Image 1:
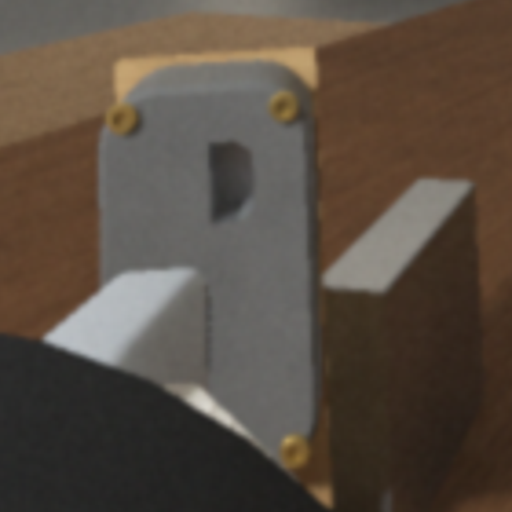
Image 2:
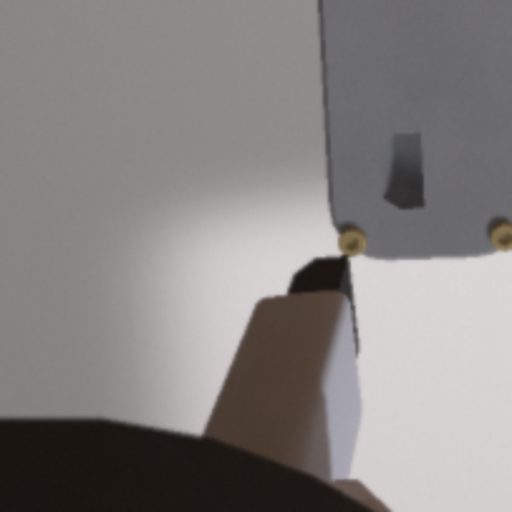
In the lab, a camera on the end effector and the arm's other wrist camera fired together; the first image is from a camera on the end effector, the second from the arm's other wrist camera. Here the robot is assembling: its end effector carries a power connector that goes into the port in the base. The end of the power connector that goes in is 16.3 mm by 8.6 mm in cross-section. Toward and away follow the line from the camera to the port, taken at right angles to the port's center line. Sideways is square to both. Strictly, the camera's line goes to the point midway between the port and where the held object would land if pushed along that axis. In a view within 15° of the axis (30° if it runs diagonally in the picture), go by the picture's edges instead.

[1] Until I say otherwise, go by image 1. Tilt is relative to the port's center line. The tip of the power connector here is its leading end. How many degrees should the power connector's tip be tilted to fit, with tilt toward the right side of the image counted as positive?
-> -8°
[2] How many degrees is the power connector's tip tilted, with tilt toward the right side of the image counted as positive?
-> 8°
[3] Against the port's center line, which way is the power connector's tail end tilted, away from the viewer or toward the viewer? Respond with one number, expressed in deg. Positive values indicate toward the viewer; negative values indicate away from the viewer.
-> 8
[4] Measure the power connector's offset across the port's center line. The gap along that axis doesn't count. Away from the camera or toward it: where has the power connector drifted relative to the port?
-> Away from it
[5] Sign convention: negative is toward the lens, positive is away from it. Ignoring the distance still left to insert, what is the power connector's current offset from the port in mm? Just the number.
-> 1
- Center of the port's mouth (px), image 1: (231, 182)
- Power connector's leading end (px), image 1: (180, 329)
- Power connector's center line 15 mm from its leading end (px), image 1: (154, 362)
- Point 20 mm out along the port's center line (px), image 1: (221, 216)
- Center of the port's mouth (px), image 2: (402, 171)
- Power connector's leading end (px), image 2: (326, 303)
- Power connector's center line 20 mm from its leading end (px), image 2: (298, 396)
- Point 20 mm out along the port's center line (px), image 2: (381, 205)
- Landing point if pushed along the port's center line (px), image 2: (407, 166)
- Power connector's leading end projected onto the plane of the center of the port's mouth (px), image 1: (226, 187)
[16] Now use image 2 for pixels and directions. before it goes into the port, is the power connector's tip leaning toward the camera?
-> yes
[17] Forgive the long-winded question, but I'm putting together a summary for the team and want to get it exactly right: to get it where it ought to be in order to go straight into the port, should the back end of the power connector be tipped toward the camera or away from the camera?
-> Toward
